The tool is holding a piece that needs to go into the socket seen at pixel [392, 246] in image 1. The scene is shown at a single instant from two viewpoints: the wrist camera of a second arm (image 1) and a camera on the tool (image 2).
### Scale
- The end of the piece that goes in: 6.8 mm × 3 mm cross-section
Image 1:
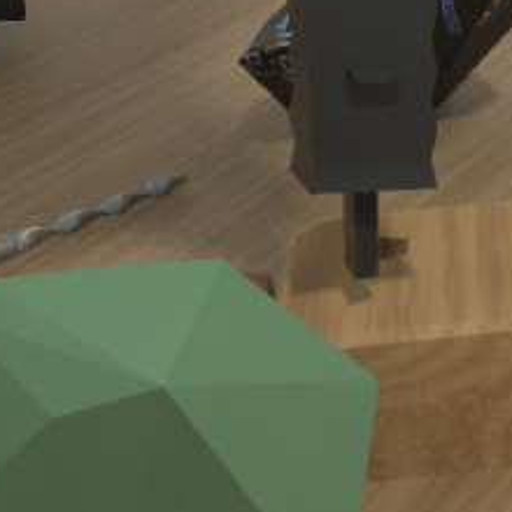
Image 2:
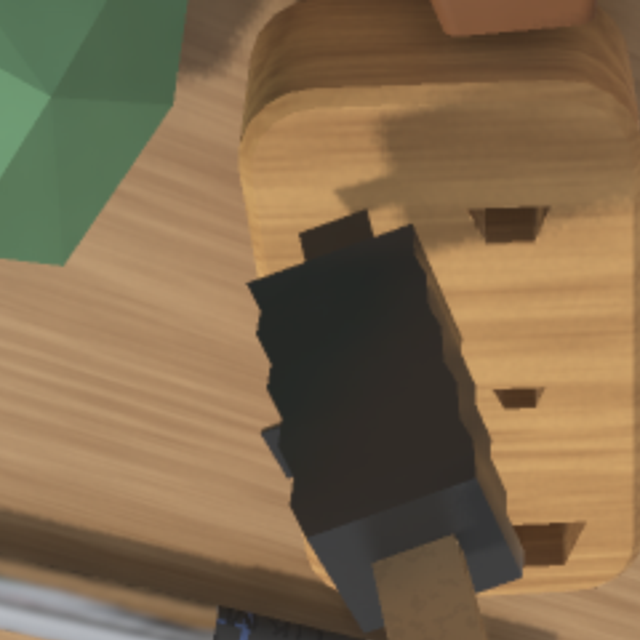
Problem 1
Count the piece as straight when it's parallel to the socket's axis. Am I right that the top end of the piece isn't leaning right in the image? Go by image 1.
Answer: No
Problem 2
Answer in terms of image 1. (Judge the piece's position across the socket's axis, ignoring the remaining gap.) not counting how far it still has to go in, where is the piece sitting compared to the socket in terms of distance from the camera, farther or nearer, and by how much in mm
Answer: nearer, 16 mm
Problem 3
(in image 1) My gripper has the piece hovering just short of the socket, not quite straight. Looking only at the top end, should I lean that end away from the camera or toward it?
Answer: Toward the camera.
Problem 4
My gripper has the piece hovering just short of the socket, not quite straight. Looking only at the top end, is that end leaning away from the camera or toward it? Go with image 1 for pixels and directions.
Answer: Away from the camera.
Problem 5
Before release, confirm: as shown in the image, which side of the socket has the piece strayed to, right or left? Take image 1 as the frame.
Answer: Left
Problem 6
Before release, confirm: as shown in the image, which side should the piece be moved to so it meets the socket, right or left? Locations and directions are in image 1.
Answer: Right
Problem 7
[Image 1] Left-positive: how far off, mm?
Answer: 4 mm
